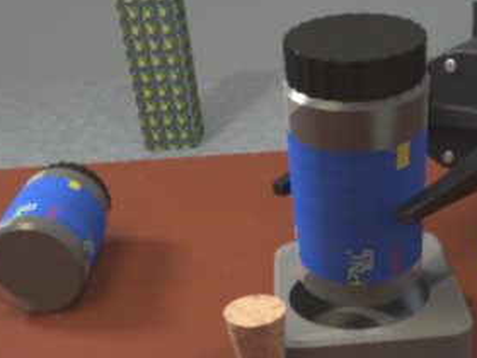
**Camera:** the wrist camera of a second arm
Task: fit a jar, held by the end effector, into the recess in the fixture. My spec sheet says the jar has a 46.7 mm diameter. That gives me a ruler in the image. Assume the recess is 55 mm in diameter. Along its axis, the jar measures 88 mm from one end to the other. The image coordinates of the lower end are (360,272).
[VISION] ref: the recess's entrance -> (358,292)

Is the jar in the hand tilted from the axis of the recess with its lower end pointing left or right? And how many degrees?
Left, 1°
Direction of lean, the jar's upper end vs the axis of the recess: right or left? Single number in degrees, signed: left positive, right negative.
-1
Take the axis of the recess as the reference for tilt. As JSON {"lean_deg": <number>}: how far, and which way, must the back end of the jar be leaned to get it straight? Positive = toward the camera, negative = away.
{"lean_deg": -7}
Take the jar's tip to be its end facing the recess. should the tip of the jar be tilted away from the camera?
no
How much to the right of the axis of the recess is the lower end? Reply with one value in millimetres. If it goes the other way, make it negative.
0.9
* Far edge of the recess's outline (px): (357,260)
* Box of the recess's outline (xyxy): [289, 260, 429, 329]
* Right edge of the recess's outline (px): (429,288)
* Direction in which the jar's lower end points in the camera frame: [0.05, 0.75, 0.66]
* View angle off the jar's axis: 55°
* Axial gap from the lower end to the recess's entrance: 7.9 mm
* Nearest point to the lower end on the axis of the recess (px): (358,274)
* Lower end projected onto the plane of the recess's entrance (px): (361,290)
